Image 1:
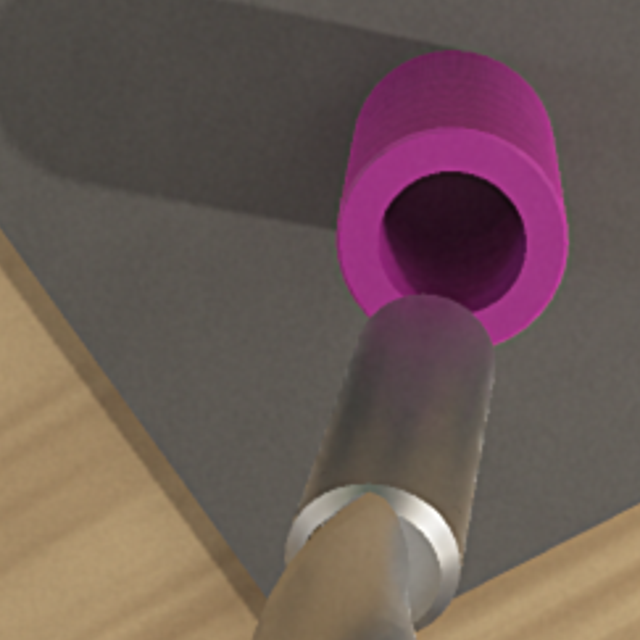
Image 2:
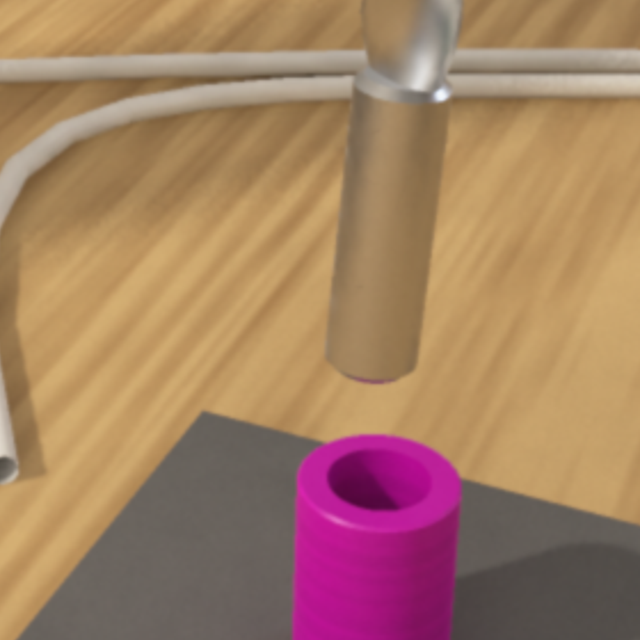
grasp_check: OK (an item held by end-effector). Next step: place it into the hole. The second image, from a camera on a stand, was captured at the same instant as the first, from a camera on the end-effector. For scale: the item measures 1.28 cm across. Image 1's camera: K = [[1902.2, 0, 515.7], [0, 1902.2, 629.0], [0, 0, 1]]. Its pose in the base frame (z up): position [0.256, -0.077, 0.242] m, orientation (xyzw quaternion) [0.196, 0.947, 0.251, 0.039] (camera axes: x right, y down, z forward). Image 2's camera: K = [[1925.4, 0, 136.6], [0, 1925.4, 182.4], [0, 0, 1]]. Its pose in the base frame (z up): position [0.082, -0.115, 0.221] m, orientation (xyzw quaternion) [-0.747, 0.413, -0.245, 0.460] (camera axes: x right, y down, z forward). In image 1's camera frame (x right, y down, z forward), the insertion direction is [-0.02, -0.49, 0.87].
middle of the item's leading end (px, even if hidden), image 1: [426, 356]
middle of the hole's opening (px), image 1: [452, 244]
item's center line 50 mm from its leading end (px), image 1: [356, 623]
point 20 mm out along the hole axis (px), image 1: [451, 316]
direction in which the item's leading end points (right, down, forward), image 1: [0.05, -0.49, 0.87]
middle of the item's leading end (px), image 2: [369, 364]
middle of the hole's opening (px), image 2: [379, 479]
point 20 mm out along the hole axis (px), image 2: [386, 355]
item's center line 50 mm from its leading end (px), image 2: [410, 18]
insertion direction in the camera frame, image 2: [0.01, 0.89, 0.46]
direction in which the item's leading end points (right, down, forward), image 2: [-0.05, 0.91, 0.42]
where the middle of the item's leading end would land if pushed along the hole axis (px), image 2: [365, 453]
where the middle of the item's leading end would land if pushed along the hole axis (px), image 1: [429, 301]
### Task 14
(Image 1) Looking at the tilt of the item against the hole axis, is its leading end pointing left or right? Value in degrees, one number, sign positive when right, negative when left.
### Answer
4
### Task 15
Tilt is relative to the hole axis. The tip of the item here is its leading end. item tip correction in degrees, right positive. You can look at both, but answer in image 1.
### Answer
-4
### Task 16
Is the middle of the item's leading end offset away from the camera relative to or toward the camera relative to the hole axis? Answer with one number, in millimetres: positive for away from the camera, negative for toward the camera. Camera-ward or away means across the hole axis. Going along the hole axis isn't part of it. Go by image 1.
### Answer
6
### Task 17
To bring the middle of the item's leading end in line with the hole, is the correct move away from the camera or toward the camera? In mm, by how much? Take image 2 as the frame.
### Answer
toward, 6 mm
